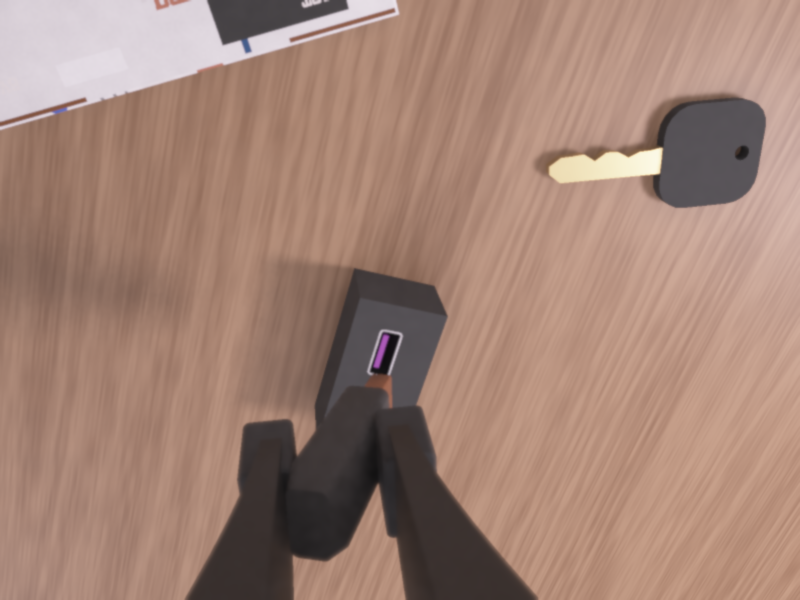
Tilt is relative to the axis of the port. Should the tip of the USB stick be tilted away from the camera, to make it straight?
No
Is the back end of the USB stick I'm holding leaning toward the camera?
Yes.
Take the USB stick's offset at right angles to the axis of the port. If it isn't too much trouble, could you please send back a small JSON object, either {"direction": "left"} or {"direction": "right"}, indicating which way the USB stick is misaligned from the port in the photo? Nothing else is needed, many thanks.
{"direction": "left"}
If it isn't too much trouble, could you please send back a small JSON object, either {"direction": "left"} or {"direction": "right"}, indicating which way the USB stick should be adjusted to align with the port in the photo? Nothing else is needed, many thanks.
{"direction": "right"}
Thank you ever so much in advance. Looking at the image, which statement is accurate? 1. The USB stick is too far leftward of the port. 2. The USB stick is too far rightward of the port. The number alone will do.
1
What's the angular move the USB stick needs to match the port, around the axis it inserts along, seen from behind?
18.4 degrees clockwise
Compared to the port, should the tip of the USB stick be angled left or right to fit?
Left.
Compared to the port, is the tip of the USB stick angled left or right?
Right.
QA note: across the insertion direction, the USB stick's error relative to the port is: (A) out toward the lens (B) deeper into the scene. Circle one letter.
A
